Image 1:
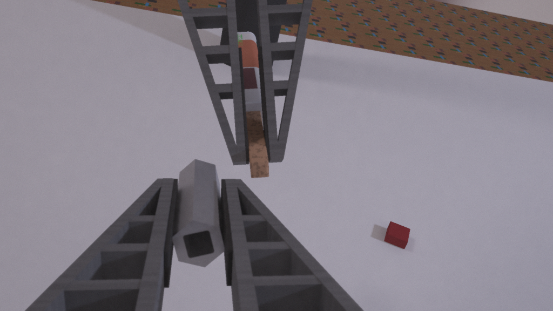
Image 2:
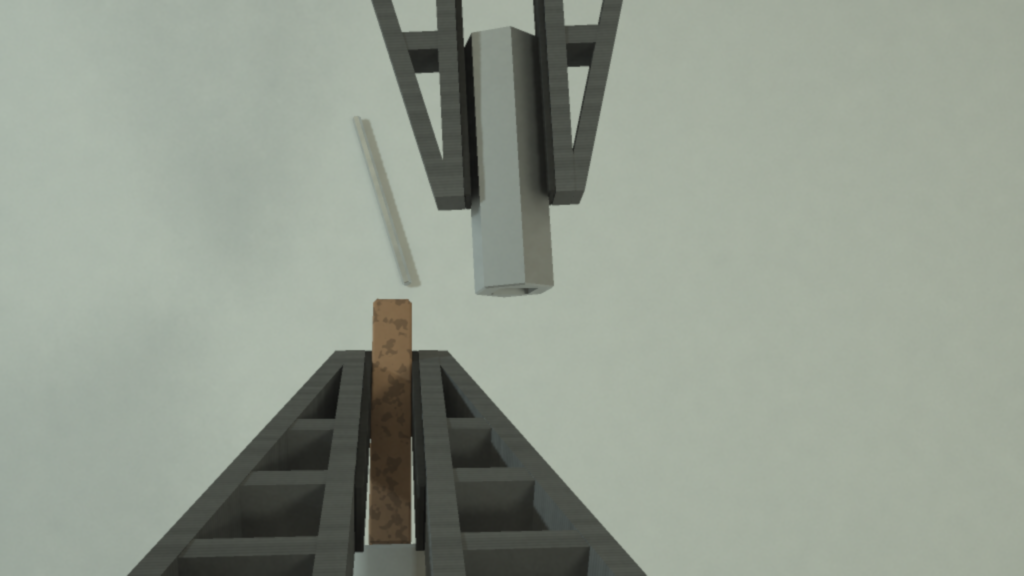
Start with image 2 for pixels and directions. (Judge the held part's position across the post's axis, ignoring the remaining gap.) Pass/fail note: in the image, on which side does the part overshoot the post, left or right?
Right

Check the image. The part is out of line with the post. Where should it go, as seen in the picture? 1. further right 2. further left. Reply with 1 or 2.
2

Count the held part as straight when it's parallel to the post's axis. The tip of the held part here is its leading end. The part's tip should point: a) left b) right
a

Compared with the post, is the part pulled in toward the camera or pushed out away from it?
Pushed out

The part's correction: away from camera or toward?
Toward the camera.

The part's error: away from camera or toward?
Away from the camera.

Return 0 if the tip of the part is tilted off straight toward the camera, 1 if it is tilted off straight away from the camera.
1
